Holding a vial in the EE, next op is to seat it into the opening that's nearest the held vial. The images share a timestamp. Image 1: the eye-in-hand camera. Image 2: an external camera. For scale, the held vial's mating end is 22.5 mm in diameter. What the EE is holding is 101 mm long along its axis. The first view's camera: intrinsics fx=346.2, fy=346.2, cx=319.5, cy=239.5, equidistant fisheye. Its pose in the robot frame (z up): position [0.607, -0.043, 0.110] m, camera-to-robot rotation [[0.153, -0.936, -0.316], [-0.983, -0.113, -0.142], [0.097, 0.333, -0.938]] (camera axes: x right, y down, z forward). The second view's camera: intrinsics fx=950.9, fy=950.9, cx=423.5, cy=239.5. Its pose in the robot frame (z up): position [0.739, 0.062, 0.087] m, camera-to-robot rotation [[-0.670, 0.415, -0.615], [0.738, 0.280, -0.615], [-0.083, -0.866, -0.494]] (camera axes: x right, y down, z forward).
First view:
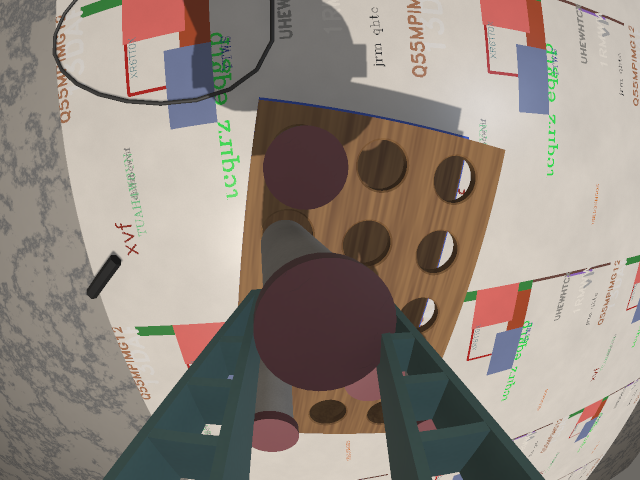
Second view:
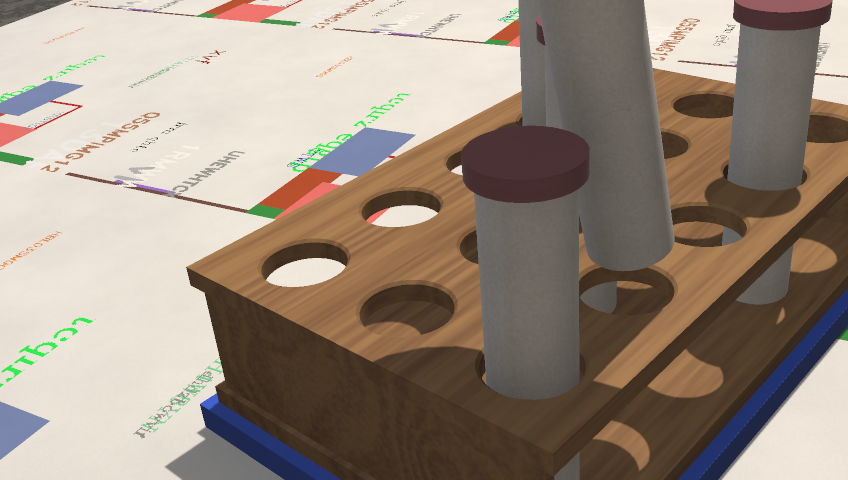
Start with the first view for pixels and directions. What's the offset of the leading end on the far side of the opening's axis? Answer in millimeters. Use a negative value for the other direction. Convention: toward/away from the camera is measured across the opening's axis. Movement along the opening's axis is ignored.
0
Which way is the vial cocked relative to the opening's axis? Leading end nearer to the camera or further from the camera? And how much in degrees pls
11 degrees further
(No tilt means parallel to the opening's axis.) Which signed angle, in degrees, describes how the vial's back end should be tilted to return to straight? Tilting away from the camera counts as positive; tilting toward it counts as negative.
+11°
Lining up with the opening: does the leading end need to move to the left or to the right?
Right
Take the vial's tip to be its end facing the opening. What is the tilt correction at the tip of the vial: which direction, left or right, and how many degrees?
Right, 4°
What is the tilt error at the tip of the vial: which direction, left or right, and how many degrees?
Left, 4°
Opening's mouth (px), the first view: (287, 235)
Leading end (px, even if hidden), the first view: (285, 243)
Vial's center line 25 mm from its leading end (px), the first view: (289, 253)
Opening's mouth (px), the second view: (625, 286)
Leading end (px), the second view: (630, 245)
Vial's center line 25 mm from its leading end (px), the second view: (617, 166)
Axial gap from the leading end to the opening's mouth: 13 mm
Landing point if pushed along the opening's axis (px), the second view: (629, 288)
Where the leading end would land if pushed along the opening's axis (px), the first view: (285, 234)
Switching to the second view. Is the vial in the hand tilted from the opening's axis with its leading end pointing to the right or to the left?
Right
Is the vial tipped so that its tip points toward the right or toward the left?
Its tip points toward the right.
